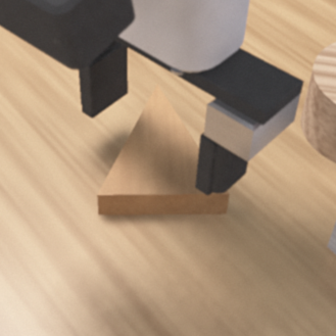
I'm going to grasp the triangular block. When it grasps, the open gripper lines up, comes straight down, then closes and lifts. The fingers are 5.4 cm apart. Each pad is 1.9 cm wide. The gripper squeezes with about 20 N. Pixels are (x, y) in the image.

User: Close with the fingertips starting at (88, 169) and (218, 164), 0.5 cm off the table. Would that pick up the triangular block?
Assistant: Yes.
